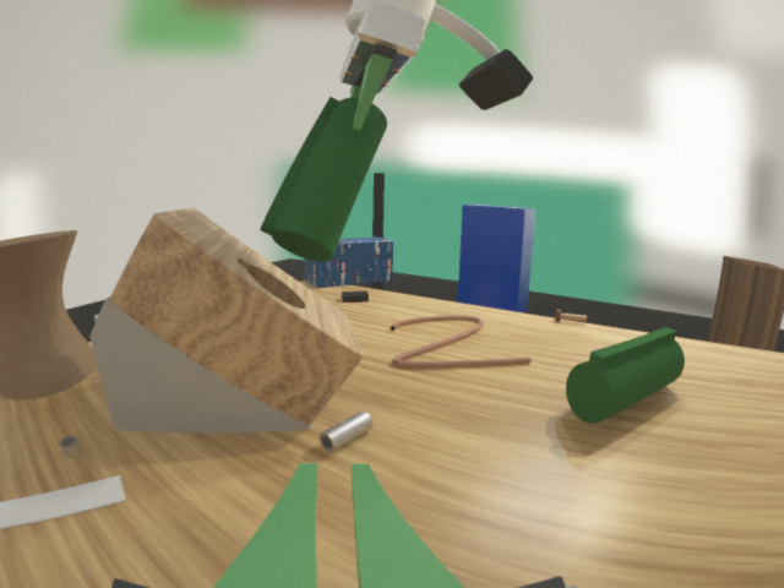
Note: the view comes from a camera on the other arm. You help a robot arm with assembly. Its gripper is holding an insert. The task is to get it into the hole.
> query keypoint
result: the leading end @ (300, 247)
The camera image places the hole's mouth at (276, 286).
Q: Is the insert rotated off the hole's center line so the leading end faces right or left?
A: Right
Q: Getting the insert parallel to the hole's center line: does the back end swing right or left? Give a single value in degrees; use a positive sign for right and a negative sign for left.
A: +12
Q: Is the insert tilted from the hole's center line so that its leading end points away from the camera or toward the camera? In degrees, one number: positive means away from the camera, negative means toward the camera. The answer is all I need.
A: -24
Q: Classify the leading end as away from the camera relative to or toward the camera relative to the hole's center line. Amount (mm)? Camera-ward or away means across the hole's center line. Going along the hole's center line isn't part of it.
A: Can't tell exactly from this view: somewhere between 2 mm away and 15 mm away. I'd look again from closer, or from another side.
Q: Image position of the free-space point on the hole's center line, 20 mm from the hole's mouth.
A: (295, 258)
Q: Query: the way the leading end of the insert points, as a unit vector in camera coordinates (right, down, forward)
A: [-0.30, 0.91, -0.30]
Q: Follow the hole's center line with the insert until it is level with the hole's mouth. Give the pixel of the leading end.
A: (275, 282)
